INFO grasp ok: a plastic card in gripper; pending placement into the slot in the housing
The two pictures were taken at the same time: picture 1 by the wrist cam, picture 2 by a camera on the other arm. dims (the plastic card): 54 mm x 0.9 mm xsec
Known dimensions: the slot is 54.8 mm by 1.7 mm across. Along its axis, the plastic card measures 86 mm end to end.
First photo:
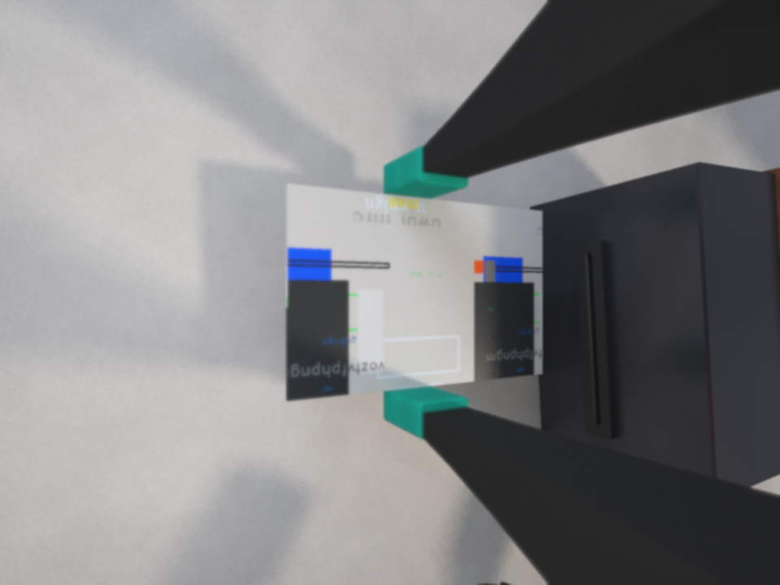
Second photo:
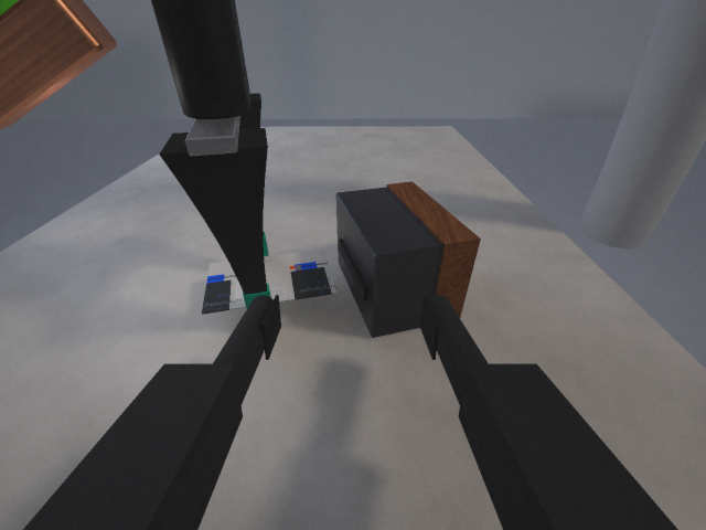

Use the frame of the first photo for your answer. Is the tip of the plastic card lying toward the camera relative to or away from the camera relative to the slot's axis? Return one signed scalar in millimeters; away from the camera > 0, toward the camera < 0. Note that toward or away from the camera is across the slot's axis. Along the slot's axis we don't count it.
9.1

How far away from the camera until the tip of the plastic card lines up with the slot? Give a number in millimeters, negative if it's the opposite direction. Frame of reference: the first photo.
-9.1

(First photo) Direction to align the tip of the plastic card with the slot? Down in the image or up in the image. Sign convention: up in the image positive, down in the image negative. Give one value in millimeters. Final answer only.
-16.6

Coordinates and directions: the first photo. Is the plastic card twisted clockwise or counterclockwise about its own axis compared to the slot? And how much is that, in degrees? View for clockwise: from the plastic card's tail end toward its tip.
1.9 deg clockwise

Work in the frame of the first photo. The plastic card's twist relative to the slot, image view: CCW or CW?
CW

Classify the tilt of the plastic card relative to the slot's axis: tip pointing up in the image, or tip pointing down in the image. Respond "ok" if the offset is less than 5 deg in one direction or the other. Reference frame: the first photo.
ok

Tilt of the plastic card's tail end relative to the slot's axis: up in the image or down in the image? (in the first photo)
Up
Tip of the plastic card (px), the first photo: (541, 292)
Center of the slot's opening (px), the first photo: (593, 339)
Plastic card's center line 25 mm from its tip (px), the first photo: (481, 292)
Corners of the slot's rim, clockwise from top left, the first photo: (586, 257), (590, 256), (599, 422), (595, 421)
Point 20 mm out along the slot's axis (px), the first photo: (547, 344)
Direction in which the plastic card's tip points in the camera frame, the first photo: [0.89, 0.00, 0.46]
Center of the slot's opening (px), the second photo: (350, 267)
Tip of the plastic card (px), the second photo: (329, 269)
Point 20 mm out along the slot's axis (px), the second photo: (321, 271)
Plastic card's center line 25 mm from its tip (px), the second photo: (295, 274)
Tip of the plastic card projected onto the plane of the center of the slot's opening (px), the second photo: (344, 266)
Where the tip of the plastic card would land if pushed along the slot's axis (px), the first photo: (565, 291)

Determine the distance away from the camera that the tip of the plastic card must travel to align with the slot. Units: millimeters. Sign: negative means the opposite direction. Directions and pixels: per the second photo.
-18.9

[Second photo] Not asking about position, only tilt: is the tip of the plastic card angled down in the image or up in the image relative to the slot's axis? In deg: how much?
1.1 deg down
